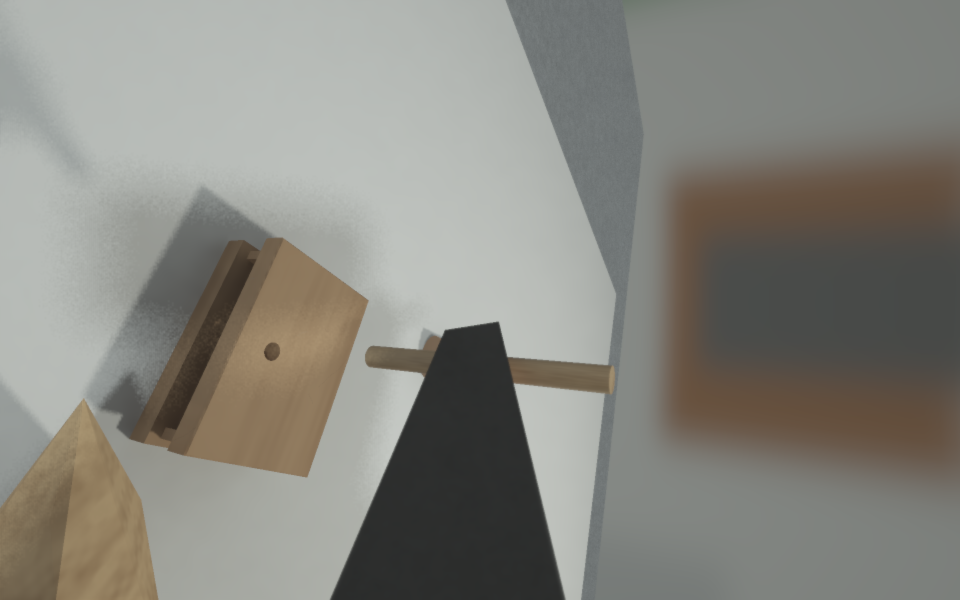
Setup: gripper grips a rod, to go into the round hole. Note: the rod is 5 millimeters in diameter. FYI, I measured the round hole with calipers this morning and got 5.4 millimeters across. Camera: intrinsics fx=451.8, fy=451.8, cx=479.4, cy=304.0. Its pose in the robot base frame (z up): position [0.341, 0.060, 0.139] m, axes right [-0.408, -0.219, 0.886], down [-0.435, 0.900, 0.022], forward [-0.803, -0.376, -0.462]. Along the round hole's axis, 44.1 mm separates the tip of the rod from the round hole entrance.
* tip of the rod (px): [372, 356]
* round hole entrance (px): [272, 351]
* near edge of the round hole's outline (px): [264, 350]
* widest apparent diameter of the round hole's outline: 19 px
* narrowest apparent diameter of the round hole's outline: 16 px
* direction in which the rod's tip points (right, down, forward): [-0.89, -0.02, 0.46]
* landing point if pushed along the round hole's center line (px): [247, 344]
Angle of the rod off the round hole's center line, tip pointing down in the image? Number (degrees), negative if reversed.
0
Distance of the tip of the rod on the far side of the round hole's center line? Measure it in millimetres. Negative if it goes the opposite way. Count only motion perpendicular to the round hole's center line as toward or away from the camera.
-8.2
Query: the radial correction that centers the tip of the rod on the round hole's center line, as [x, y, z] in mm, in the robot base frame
[-8.2, -1.0, 0.0]
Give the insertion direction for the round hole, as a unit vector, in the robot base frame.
[0.00, 0.00, -1.00]
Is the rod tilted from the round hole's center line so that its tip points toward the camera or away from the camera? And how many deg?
0°
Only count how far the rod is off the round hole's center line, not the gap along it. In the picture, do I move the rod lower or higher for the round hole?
Move it lower in the picture.
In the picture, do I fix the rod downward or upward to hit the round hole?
Fix it downward in the picture.
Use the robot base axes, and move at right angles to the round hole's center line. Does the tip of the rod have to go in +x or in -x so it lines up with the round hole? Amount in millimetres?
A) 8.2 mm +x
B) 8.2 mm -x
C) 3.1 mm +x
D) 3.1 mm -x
B
